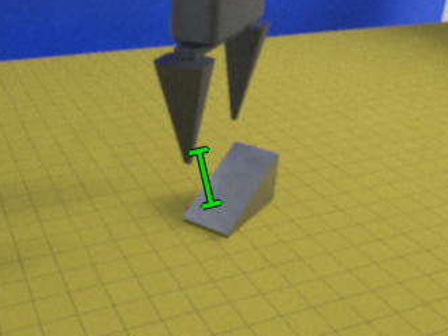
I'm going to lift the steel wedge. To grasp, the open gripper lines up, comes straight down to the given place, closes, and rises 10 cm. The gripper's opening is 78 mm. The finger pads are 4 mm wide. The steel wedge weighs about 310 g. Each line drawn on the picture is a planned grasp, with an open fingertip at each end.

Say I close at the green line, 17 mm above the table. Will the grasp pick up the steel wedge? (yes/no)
no
